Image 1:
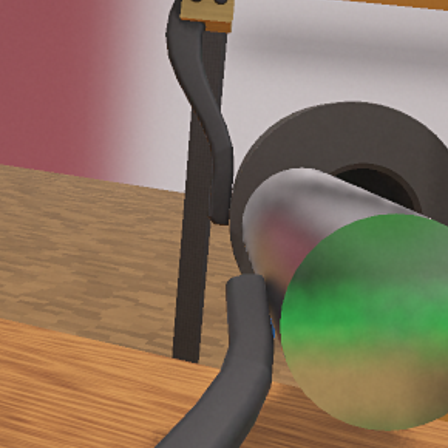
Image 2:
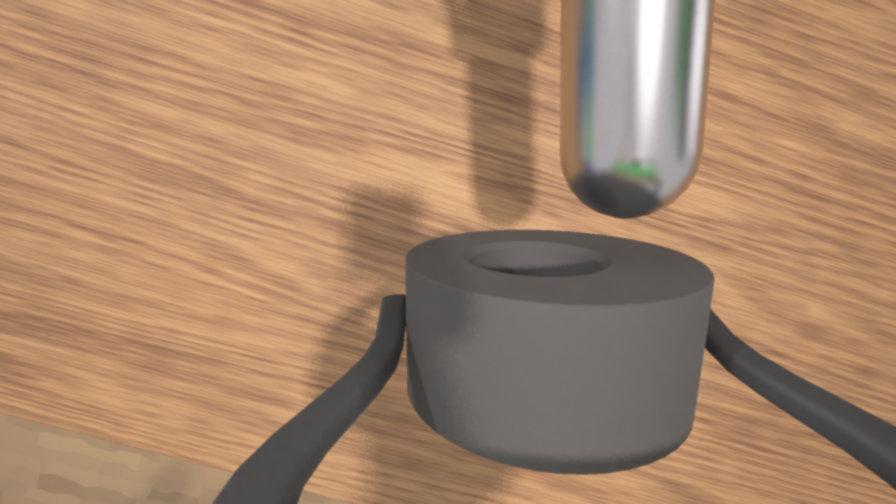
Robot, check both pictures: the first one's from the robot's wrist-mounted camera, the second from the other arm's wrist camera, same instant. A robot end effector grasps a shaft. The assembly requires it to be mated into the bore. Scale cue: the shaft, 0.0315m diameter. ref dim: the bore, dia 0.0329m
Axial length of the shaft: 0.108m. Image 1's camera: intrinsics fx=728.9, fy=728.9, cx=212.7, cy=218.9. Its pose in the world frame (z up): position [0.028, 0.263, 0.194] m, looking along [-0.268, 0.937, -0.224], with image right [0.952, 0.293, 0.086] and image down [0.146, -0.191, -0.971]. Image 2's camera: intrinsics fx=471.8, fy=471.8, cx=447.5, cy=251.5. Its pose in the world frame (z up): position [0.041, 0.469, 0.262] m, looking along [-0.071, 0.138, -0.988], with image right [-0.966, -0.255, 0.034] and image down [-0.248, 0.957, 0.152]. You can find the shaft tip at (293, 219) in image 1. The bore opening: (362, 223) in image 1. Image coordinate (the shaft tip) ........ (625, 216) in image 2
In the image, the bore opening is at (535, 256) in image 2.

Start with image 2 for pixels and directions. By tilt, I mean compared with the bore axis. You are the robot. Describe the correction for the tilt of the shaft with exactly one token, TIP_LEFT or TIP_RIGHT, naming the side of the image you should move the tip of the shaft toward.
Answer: TIP_LEFT
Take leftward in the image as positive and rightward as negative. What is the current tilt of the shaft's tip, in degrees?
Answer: -3°
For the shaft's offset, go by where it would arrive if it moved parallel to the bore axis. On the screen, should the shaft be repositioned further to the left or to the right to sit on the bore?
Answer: It should be repositioned further to the left.
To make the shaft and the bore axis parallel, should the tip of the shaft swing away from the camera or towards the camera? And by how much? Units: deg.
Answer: Towards, 1°
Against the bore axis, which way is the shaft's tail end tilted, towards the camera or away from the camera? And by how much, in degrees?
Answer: Towards, 1°
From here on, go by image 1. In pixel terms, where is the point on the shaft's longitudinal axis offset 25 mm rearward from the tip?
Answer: (306, 232)
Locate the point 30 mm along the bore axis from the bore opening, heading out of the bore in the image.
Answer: (381, 240)
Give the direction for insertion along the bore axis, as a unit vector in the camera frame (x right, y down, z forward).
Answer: [0.04, -0.14, 0.99]
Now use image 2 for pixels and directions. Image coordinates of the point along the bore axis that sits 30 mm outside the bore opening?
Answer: (541, 132)
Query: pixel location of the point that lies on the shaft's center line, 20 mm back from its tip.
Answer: (628, 132)
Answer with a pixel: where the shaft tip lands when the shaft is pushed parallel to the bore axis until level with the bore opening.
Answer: (621, 257)
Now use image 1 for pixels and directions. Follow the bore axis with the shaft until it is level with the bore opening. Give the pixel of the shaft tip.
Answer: (290, 214)
